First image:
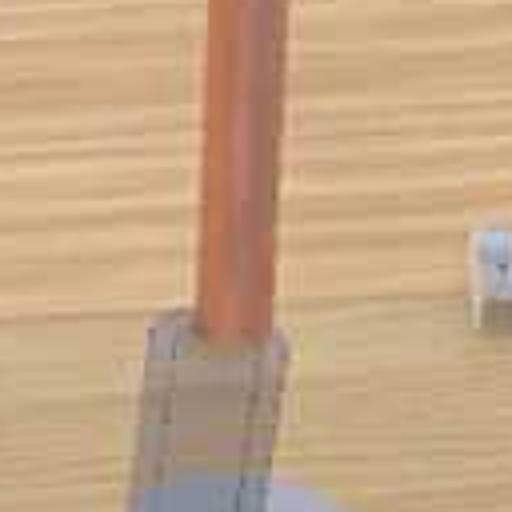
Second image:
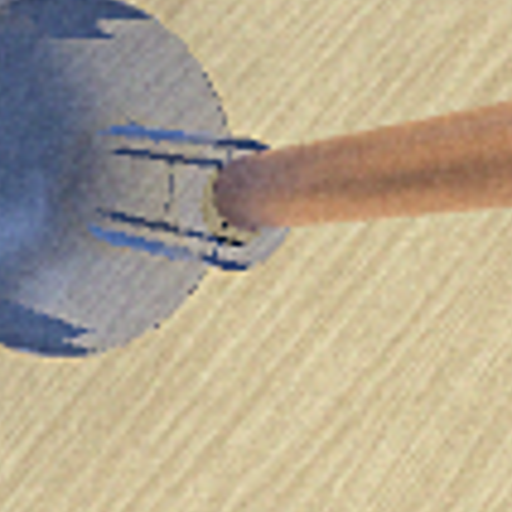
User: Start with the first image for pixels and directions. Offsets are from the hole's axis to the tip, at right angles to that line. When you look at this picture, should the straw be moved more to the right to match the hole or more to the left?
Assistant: left
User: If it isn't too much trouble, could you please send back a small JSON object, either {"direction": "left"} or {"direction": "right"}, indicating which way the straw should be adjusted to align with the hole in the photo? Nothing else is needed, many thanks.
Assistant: {"direction": "left"}
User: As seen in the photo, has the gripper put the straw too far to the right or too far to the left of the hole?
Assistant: It has put it too far to the right.
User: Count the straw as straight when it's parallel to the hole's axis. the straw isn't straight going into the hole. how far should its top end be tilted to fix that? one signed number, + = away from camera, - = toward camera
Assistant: -10°
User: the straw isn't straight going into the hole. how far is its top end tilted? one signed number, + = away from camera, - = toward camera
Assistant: +10°
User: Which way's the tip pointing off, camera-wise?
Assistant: Toward the camera.
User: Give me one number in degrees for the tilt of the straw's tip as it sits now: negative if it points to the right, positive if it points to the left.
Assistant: -5°
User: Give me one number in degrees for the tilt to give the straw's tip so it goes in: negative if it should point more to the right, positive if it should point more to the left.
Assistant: +5°
